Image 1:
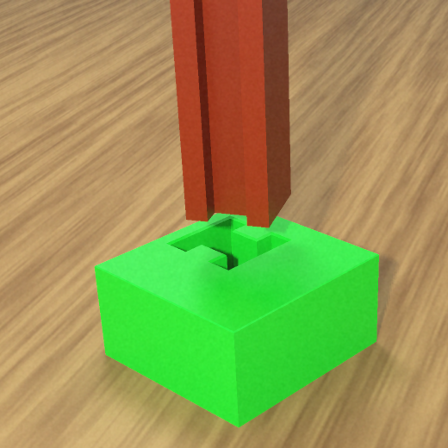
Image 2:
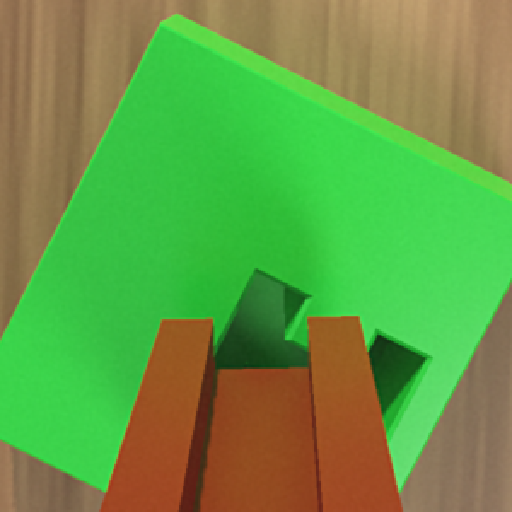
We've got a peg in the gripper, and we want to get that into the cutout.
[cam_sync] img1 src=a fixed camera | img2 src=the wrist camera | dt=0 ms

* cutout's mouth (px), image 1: (229, 241)

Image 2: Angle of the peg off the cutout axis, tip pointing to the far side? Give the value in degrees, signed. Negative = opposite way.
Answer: 0
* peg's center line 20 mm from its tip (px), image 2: (261, 450)
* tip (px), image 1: (239, 206)
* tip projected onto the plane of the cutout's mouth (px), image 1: (241, 246)
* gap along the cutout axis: 20.6 mm
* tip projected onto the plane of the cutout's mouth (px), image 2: (263, 383)

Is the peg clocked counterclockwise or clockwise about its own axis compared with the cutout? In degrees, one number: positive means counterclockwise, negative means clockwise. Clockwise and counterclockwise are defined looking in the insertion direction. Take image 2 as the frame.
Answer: 28
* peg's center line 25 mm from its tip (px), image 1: (237, 155)
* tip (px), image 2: (262, 414)
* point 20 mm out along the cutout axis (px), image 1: (227, 203)
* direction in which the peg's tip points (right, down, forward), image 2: [0.00, -0.07, 1.00]
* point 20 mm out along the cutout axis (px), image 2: (300, 432)
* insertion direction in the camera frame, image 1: [0.00, 0.86, 0.51]
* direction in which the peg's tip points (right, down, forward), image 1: [0.00, 0.86, 0.51]

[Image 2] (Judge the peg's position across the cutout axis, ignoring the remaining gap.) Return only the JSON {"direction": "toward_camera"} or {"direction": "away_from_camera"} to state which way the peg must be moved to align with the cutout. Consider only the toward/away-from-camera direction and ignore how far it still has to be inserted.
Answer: {"direction": "away_from_camera"}

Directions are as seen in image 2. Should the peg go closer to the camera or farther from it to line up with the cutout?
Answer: Farther
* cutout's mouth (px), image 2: (299, 400)
